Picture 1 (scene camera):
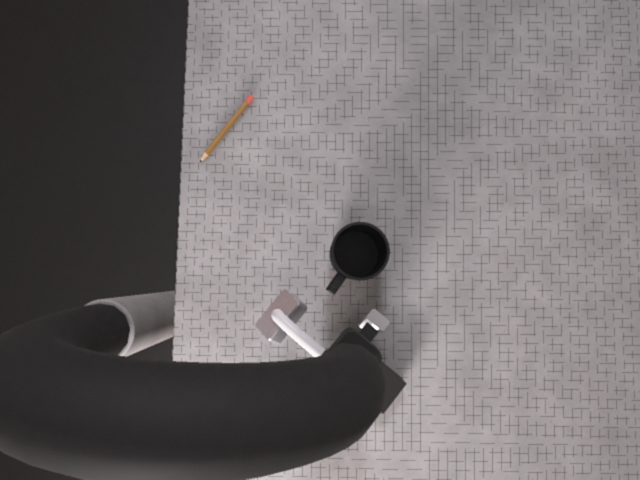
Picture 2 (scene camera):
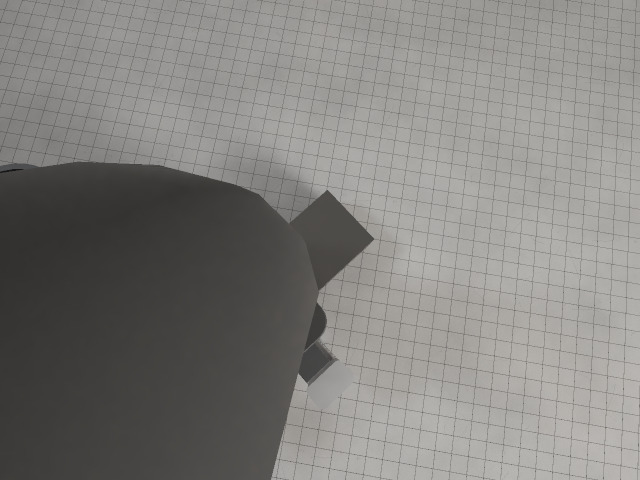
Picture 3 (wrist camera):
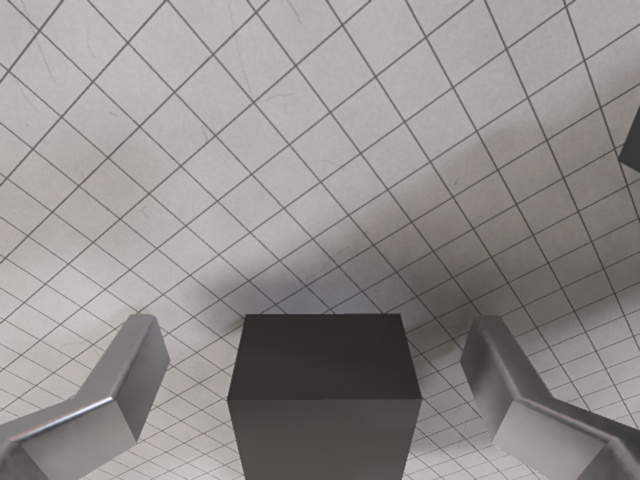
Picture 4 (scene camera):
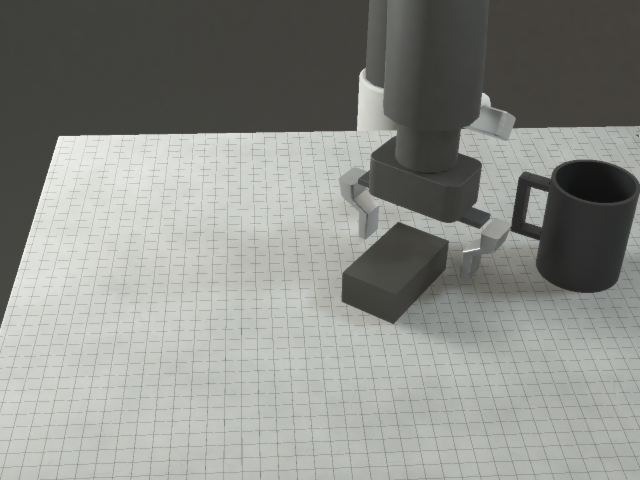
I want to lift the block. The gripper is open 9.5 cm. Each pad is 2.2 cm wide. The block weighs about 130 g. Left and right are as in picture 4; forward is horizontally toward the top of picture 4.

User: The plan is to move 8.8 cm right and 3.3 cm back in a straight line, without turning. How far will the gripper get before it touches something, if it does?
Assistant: About 2.5 cm
